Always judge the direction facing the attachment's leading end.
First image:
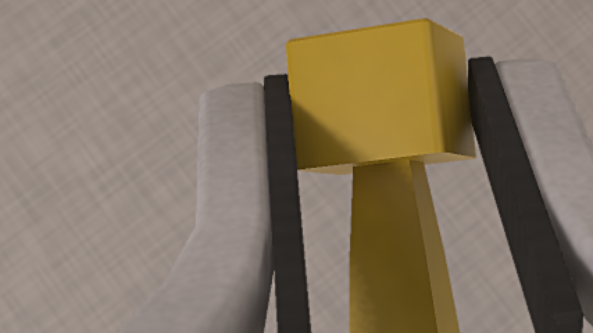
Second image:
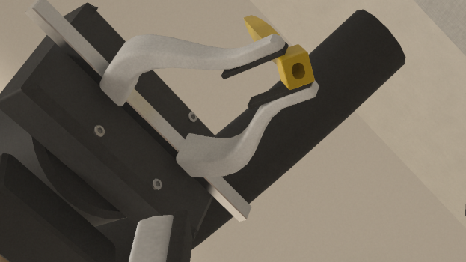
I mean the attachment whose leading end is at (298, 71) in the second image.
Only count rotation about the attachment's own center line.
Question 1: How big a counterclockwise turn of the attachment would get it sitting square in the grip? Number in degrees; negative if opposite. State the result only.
22
